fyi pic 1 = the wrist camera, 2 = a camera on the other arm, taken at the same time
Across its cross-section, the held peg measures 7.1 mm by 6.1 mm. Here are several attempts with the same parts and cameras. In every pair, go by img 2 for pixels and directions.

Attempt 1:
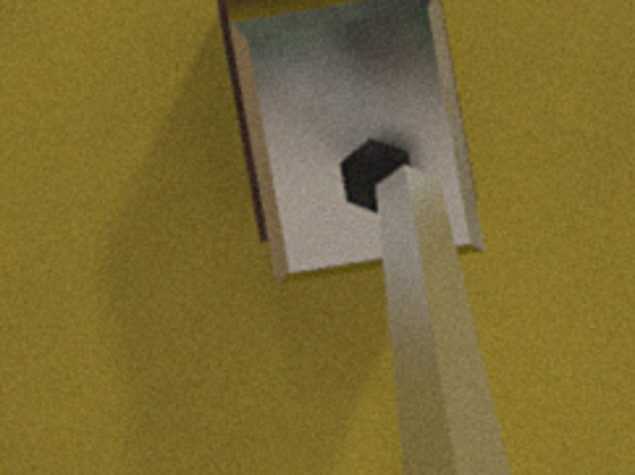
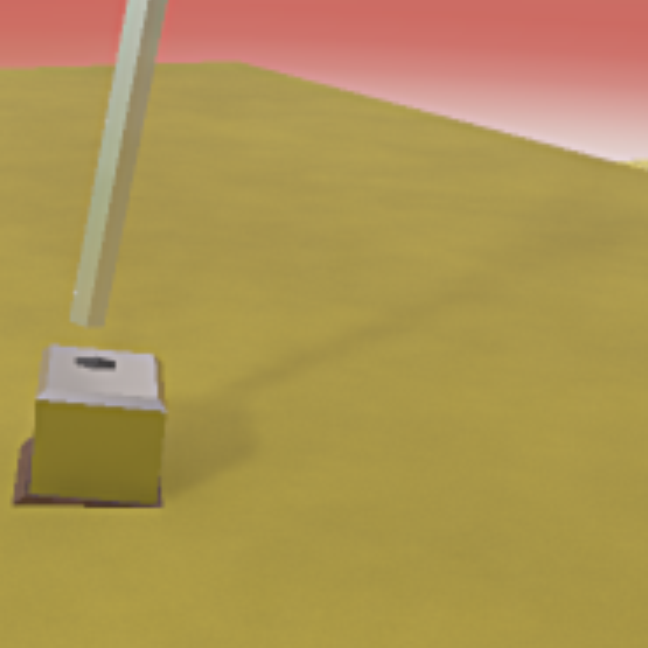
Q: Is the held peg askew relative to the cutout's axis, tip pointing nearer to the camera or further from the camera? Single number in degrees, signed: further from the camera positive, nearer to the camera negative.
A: -1
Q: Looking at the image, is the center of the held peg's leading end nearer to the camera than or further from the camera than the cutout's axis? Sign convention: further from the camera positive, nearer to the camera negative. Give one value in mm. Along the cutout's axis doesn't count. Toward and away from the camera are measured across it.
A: +1
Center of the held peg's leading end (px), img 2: (86, 322)
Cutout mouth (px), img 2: (95, 363)
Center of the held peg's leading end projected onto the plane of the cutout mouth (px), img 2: (83, 360)

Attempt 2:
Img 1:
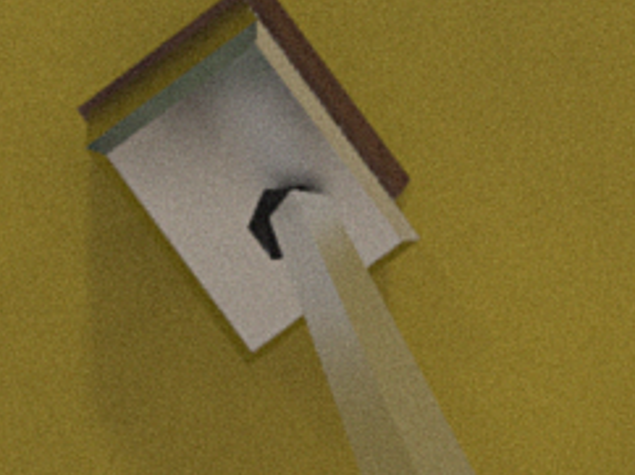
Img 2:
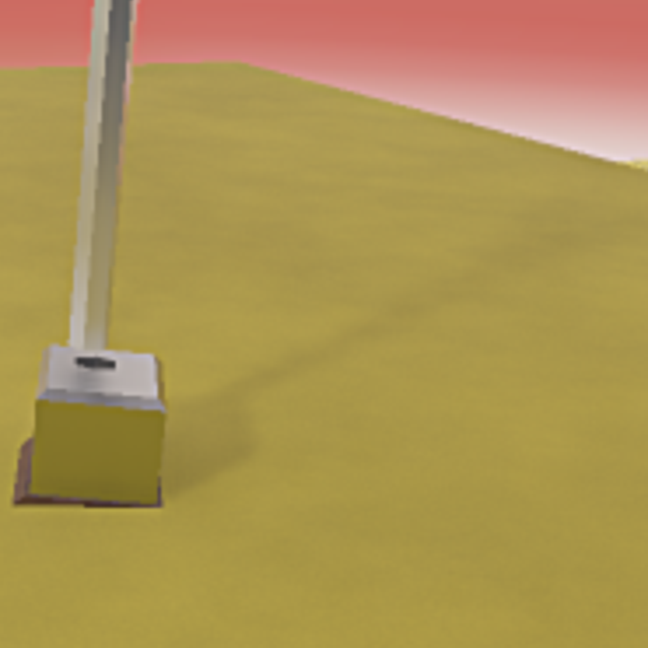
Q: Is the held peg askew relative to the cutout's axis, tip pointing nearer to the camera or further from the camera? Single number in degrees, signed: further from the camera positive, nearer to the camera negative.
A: 0
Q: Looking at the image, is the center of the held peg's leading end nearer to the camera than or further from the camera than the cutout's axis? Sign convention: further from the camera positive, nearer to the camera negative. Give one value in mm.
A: 0
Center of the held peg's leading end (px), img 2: (88, 346)
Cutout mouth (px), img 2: (95, 363)
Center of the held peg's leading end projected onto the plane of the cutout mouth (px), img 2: (87, 362)

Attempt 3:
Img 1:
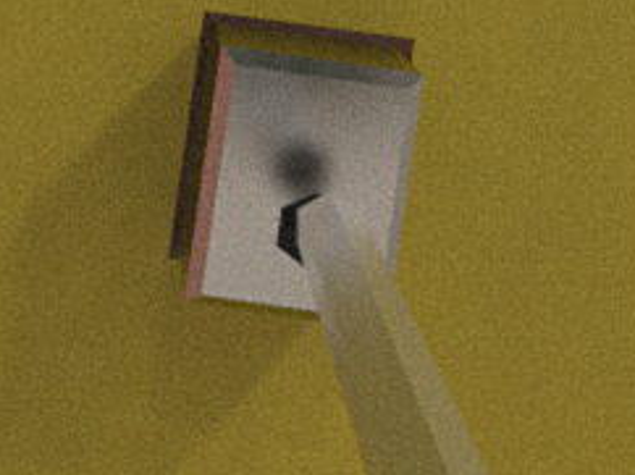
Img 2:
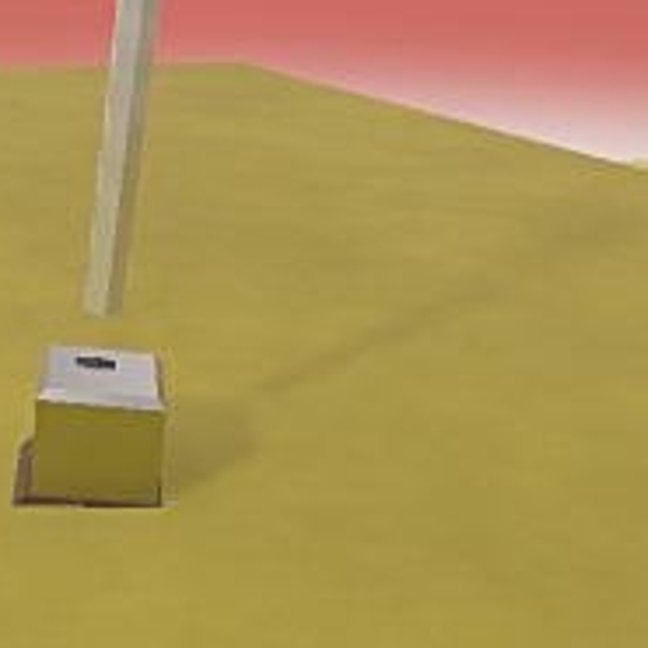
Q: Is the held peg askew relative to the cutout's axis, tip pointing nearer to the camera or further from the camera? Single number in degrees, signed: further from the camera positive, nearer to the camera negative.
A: 0
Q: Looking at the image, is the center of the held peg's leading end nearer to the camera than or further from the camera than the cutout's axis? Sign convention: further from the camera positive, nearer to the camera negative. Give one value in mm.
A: -4
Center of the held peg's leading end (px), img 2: (102, 309)
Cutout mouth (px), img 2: (95, 363)
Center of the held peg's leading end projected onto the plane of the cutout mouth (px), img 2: (97, 369)

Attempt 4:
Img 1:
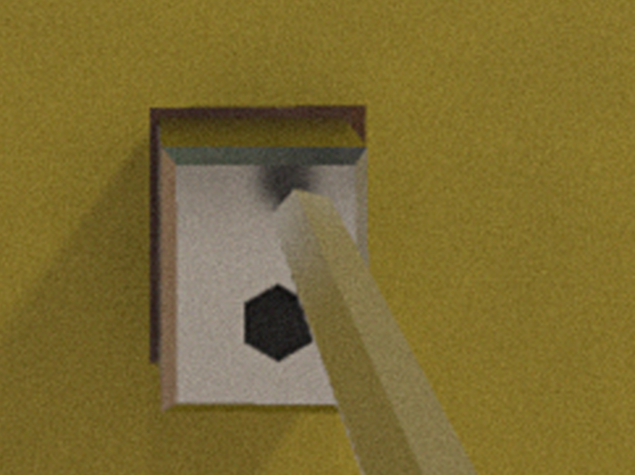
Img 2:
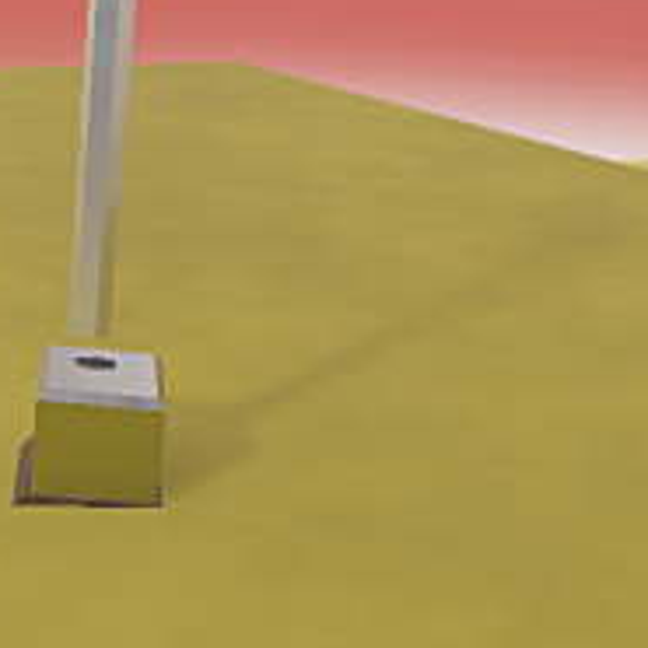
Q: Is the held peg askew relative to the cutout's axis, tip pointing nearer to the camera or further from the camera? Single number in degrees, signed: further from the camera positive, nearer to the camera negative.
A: -2
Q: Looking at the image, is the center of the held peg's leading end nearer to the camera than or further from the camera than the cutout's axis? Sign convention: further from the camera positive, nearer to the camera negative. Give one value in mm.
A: -13
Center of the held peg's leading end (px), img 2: (88, 332)
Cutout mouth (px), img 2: (95, 363)
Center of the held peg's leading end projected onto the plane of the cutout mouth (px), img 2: (84, 384)
